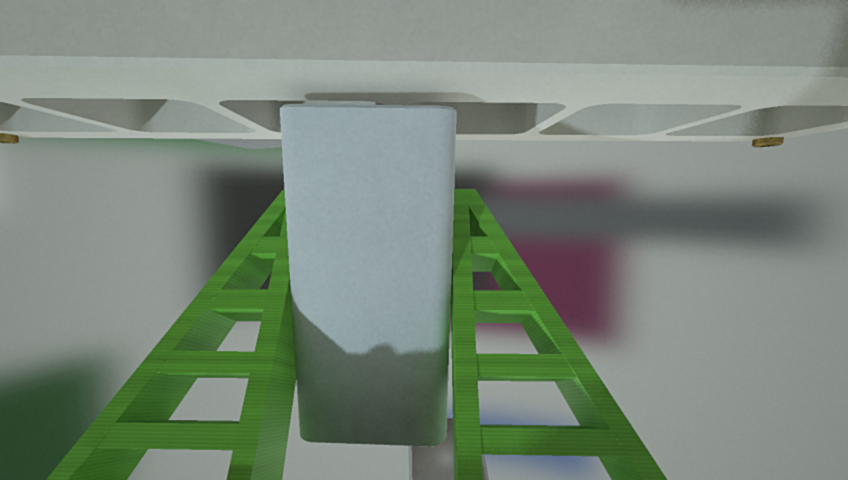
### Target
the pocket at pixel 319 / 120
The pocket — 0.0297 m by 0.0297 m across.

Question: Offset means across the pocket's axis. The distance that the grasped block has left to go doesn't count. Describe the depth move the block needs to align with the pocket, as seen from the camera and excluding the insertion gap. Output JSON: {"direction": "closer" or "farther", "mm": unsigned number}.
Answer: {"direction": "farther", "mm": 12.3}
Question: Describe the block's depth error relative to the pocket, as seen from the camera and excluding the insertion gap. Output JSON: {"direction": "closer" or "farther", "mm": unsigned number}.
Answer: {"direction": "closer", "mm": 12.3}
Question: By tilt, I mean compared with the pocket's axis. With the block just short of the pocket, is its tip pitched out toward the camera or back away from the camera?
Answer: Out toward the camera
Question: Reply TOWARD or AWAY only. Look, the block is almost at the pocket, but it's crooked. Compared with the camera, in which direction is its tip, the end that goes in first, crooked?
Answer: TOWARD
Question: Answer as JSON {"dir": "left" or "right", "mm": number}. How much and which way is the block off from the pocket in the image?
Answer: {"dir": "right", "mm": 11.4}
